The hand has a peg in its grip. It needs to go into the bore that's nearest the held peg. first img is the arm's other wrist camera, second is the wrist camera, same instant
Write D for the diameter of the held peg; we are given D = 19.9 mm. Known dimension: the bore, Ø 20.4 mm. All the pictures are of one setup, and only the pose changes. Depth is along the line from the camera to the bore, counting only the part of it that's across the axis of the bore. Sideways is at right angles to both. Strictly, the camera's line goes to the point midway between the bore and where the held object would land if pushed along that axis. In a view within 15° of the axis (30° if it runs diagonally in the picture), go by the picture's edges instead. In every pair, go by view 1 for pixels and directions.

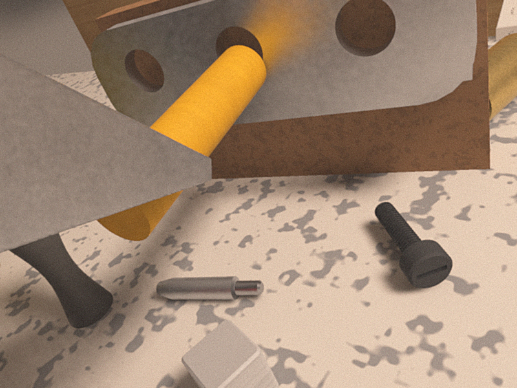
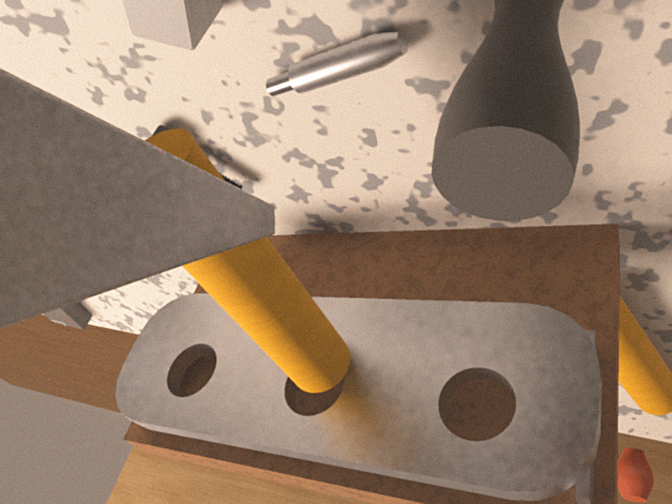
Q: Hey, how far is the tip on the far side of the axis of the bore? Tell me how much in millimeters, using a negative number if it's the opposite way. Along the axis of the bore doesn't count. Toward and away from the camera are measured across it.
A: 4
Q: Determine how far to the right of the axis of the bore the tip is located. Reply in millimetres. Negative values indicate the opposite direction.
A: 6
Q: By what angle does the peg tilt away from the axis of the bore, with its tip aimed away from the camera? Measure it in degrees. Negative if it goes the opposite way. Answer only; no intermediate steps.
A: -1
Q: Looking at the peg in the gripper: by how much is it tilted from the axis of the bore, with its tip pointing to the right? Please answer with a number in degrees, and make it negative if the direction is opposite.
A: -1
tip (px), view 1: [243, 69]
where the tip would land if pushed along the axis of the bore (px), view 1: [243, 68]

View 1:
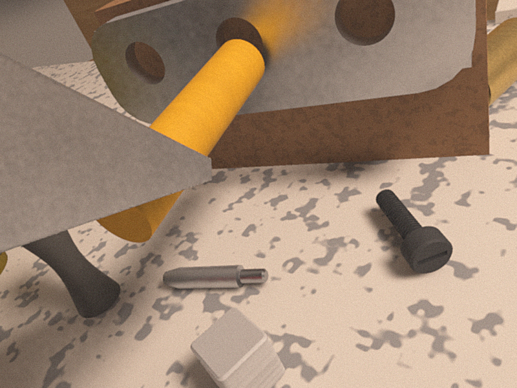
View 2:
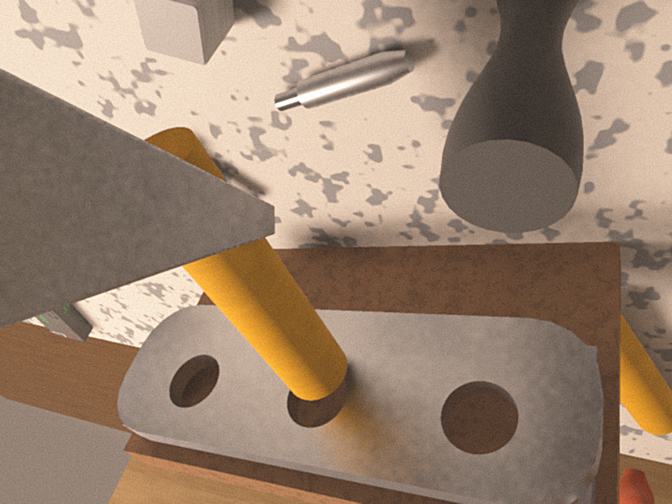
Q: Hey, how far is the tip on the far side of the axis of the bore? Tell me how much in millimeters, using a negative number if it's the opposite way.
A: 3
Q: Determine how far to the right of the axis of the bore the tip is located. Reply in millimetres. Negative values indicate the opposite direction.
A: 6
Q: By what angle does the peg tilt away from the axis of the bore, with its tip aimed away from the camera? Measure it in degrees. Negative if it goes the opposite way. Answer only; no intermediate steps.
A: -1
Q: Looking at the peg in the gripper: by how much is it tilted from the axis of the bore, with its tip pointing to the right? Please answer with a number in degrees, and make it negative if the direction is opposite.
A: -2
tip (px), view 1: [241, 63]
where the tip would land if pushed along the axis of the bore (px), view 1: [245, 59]
